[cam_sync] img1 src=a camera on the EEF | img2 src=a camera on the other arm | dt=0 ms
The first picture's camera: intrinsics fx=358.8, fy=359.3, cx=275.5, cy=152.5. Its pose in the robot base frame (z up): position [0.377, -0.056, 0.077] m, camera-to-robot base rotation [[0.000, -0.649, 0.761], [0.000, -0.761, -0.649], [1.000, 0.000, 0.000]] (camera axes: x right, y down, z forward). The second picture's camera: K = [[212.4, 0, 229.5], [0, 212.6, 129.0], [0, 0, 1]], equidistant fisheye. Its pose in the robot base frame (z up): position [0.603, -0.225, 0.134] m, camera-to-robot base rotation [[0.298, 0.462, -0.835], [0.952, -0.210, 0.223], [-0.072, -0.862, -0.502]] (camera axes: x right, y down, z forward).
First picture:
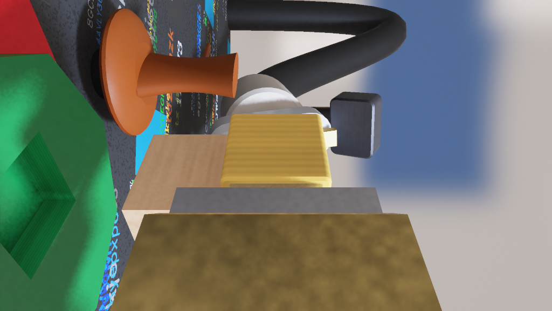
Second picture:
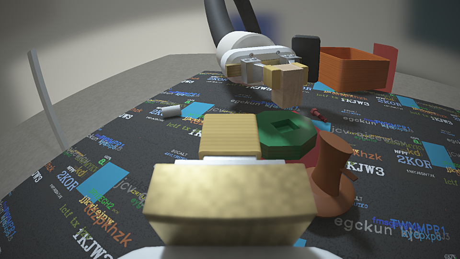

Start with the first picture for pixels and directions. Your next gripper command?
It's lined up and straight, so push it straight in.
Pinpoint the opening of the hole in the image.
[35, 204]
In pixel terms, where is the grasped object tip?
[151, 204]
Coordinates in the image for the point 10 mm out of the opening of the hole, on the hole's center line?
[78, 204]
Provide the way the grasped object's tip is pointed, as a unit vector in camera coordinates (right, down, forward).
[-1.00, 0.00, 0.00]
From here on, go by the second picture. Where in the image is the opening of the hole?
[285, 125]
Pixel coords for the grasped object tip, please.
[286, 102]
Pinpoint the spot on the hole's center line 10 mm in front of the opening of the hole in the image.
[285, 117]
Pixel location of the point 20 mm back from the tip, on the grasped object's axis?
[287, 84]
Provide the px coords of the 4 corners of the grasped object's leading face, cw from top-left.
[271, 100], [289, 97], [301, 105], [282, 108]
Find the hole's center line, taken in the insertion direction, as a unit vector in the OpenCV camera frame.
[0.07, 0.86, 0.50]
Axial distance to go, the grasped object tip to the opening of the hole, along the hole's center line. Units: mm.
26.7 mm
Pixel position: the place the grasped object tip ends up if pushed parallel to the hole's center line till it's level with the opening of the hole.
[285, 125]
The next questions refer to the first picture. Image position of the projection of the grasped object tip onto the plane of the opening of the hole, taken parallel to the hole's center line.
[35, 204]
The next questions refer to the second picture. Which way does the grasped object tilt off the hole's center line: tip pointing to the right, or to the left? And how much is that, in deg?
0 degrees
